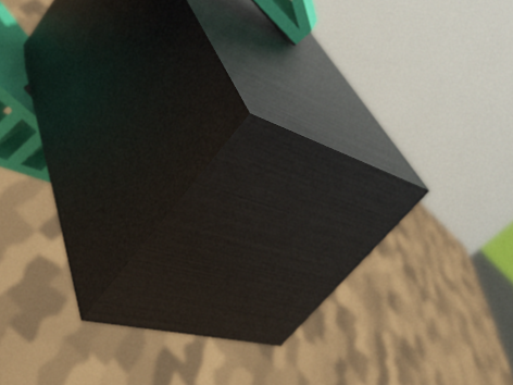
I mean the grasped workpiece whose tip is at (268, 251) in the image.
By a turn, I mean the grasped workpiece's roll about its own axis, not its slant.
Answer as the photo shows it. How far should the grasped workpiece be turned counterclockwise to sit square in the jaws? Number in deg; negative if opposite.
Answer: -7
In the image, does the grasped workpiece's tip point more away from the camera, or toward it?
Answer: Toward
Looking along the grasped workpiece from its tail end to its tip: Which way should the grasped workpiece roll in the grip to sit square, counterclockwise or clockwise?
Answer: Counterclockwise
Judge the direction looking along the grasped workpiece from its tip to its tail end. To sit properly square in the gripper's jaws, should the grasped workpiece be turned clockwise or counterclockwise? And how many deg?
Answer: Clockwise, 7°
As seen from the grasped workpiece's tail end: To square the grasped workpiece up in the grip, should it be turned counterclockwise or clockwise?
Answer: Counterclockwise
